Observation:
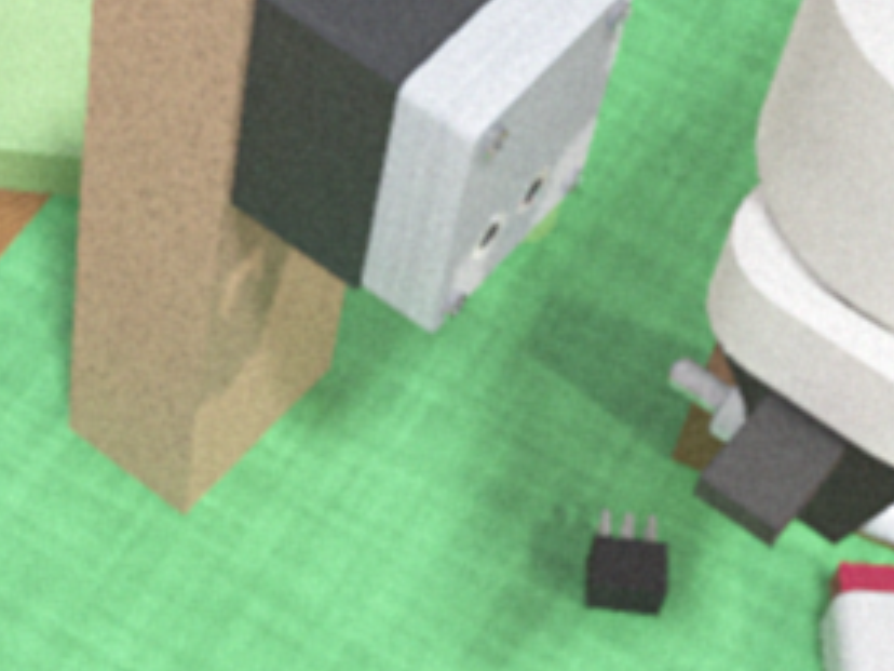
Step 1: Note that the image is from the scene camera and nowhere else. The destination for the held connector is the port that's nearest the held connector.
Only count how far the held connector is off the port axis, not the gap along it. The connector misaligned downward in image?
Yes
